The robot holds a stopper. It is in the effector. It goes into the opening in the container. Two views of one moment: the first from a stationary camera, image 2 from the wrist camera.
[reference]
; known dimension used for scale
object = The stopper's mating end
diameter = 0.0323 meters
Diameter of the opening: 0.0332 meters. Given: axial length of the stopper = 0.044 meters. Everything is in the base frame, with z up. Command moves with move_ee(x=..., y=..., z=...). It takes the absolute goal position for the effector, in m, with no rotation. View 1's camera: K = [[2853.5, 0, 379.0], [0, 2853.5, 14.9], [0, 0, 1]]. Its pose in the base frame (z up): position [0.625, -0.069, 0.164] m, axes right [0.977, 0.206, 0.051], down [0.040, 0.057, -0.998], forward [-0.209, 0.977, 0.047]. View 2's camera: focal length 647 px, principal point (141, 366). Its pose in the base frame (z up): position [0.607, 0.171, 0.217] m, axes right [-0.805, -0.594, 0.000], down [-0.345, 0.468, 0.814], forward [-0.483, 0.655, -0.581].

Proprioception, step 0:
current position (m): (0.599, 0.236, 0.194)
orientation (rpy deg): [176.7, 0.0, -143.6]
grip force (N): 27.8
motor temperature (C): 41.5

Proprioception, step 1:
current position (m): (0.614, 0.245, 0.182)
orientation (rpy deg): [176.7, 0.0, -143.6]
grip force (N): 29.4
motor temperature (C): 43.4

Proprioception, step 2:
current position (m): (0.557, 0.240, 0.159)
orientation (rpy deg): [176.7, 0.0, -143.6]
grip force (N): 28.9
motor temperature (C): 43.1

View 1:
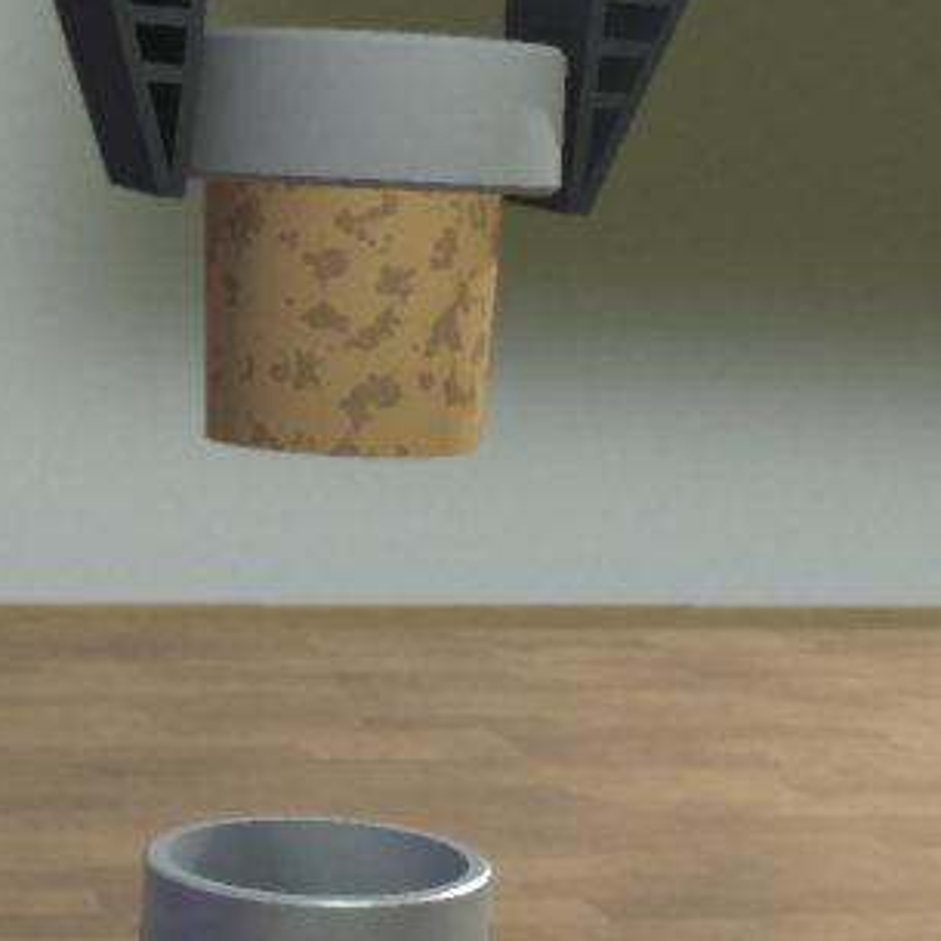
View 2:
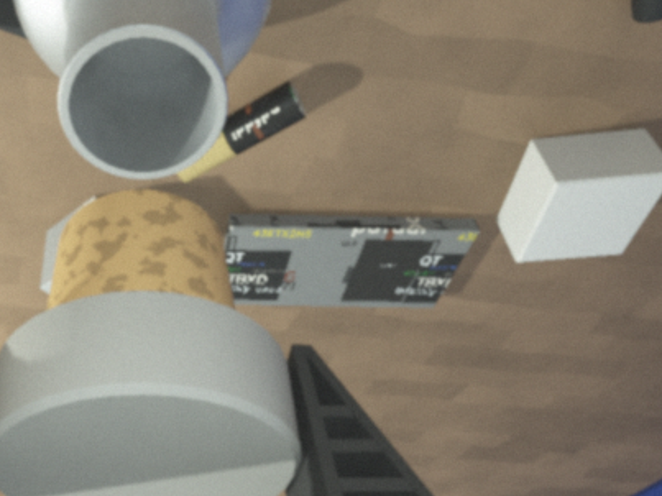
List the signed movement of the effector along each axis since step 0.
(-0.042, 0.004, -0.035)
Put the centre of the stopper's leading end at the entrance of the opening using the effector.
move_ee(x=0.557, y=0.240, z=0.114)
